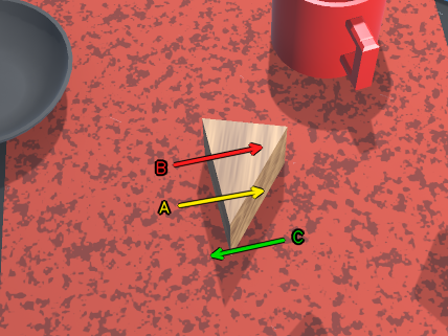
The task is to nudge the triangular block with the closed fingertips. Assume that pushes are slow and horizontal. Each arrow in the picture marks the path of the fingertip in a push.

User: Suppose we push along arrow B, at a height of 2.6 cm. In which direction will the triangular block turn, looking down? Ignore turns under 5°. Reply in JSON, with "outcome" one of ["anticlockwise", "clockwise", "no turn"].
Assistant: {"outcome": "clockwise"}
